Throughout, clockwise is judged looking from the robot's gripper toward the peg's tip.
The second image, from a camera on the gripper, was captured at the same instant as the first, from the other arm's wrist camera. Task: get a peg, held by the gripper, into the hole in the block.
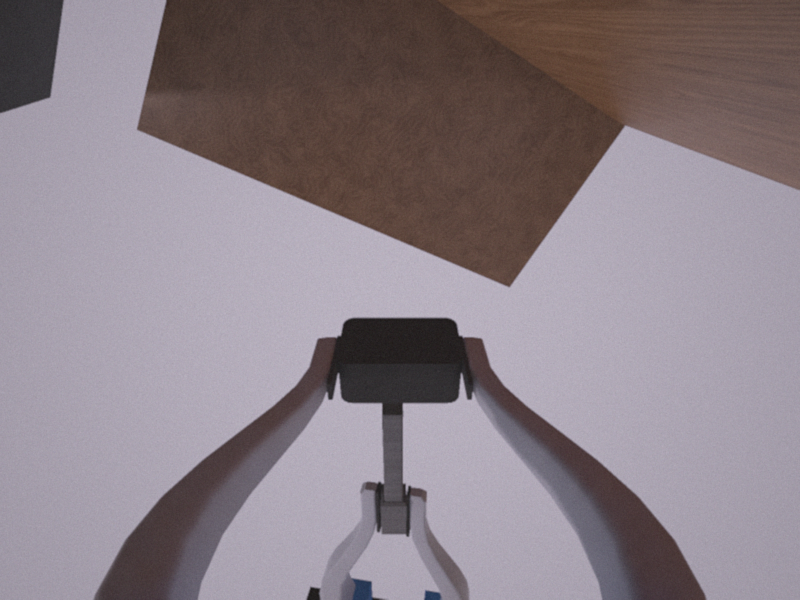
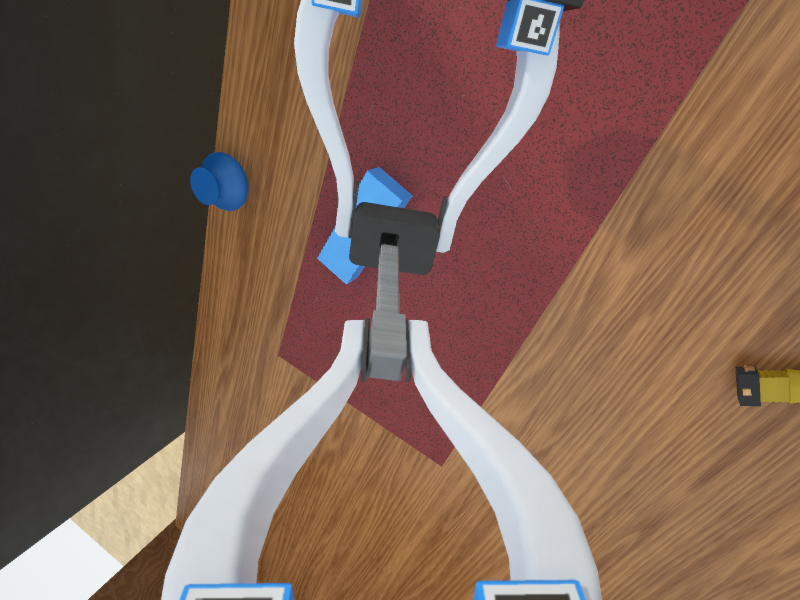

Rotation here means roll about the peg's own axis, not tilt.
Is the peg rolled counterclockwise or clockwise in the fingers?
Clockwise
